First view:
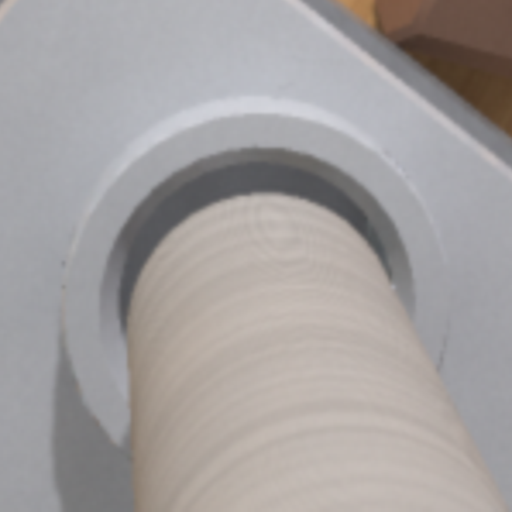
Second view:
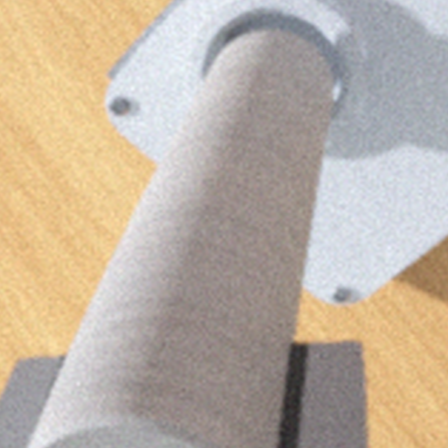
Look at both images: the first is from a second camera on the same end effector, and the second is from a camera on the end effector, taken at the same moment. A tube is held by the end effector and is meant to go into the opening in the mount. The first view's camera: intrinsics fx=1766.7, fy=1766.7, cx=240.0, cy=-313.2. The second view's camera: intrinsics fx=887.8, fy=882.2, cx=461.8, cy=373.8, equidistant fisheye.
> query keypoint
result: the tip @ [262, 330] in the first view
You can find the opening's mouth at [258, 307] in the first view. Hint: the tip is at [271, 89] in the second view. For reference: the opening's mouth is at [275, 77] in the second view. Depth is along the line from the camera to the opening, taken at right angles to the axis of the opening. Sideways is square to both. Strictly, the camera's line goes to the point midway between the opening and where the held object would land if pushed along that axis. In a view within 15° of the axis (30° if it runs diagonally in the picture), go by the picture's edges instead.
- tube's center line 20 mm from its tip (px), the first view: [282, 406]
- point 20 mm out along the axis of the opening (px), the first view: [276, 374]
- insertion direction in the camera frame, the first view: [-0.08, 0.03, 1.00]
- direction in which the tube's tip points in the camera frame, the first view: [-0.08, 0.02, 1.00]
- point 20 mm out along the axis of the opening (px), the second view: [261, 111]
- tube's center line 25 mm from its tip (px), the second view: [254, 136]
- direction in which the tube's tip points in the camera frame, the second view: [-0.06, -0.63, 0.77]
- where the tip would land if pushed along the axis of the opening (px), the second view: [275, 78]
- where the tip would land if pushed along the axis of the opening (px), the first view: [256, 307]

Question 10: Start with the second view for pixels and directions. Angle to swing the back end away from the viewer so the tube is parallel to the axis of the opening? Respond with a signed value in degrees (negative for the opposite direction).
0.3

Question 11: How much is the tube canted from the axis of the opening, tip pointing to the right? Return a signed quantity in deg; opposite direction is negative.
-0.6

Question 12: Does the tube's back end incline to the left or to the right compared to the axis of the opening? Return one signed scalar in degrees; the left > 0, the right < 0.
-0.6

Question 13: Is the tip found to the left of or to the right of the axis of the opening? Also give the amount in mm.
0.1 mm right

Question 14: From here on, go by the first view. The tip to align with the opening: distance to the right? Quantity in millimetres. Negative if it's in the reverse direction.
0.2

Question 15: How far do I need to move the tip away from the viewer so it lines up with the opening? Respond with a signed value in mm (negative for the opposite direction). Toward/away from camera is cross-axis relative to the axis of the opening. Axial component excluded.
0.0
